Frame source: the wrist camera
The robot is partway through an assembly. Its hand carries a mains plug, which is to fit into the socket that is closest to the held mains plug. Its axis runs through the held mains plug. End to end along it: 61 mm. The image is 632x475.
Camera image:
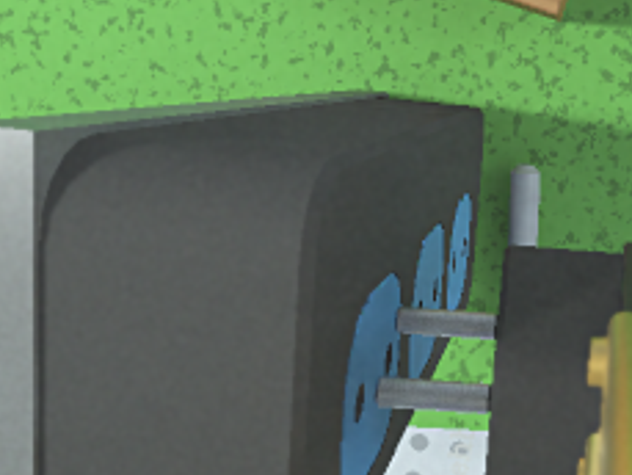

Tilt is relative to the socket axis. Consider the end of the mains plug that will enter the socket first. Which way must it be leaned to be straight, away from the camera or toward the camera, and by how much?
Away from the camera, 3°

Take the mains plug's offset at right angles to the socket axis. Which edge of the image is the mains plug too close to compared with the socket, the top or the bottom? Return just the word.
top

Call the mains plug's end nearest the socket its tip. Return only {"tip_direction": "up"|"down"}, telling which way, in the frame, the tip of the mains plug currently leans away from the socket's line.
{"tip_direction": "down"}

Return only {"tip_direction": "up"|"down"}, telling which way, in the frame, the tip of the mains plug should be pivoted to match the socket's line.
{"tip_direction": "up"}
